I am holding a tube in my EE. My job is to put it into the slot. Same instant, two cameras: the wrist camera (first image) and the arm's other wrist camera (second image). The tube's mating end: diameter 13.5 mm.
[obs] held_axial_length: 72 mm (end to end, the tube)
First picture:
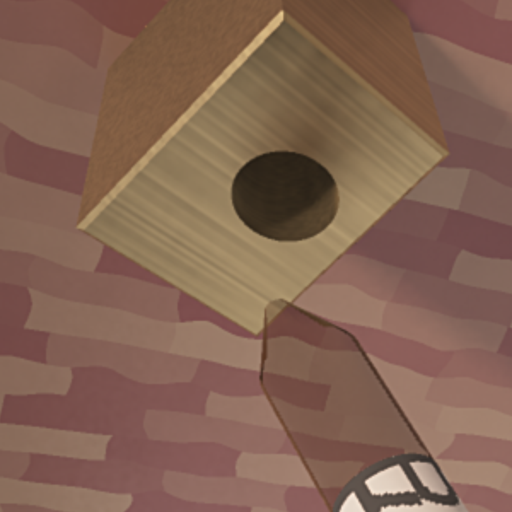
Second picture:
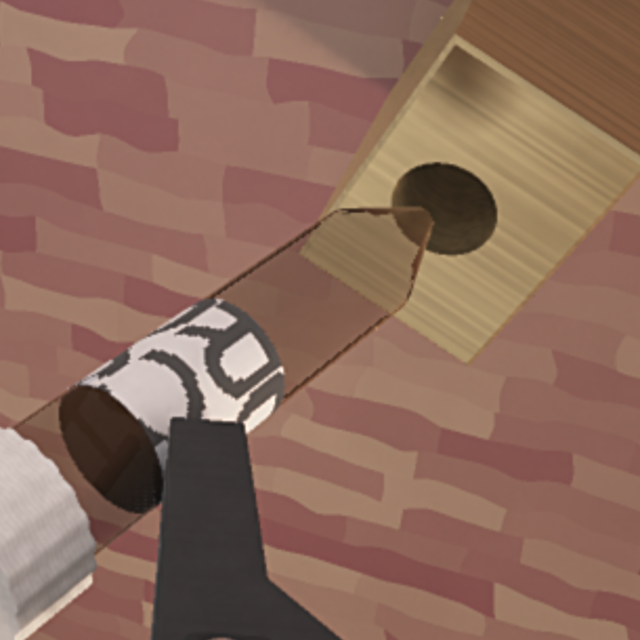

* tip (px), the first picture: [277, 308]
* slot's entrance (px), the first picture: [286, 197]
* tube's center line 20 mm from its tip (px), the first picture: [336, 407]
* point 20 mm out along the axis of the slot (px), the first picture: [291, 275]
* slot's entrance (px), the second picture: [443, 209]
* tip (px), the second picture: [421, 219]
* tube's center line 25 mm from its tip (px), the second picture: [294, 313]
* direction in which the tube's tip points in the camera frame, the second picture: [0.63, -0.37, 0.68]
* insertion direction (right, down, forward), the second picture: [0.33, -0.49, 0.81]
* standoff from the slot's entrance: 15.9 mm
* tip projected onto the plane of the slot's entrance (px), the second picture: [449, 156]
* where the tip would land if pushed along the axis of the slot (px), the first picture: [273, 246]
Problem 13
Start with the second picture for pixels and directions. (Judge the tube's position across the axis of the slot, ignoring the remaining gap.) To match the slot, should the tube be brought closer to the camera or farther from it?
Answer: Farther
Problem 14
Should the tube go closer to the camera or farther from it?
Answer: Farther
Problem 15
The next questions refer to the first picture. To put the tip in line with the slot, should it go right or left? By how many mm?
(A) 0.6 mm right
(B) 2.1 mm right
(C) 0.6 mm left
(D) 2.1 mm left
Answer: B
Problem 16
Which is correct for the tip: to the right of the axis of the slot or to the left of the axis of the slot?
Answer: left
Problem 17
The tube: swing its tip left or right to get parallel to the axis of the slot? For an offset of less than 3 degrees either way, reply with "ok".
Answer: right
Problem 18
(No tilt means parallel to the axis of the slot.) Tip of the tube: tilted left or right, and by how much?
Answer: Left by 19°
